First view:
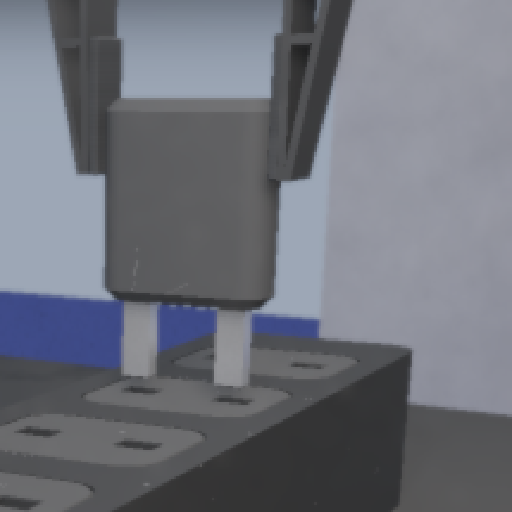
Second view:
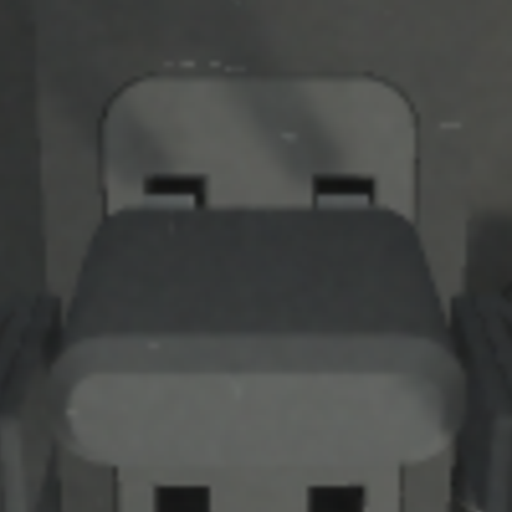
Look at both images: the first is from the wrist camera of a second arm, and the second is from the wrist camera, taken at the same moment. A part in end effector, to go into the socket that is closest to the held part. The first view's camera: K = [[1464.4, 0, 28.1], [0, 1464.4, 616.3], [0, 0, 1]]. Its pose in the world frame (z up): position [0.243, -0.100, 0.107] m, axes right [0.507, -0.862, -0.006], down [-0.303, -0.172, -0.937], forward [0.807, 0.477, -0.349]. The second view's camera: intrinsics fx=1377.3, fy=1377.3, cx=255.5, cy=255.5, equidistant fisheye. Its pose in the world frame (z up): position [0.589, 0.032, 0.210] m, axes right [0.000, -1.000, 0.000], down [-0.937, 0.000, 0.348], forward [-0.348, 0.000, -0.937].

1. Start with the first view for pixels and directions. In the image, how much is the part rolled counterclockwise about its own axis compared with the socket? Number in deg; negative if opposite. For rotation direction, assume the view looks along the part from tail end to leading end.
0

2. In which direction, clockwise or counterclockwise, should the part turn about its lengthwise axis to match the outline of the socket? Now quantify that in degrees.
0 deg

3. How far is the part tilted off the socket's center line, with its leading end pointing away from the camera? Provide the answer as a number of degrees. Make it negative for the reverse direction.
0
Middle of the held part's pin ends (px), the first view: (184, 381)
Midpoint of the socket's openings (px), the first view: (186, 395)
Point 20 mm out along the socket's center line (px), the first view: (189, 302)
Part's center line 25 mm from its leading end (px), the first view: (188, 264)
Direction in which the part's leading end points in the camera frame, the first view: [0.00, 0.94, 0.35]
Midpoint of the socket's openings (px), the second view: (259, 197)
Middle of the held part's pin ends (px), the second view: (255, 206)
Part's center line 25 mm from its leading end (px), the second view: (255, 277)
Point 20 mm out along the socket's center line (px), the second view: (259, 250)
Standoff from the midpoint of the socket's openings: 3.0 mm
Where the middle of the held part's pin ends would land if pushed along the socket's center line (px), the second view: (255, 199)
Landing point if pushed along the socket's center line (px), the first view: (184, 395)
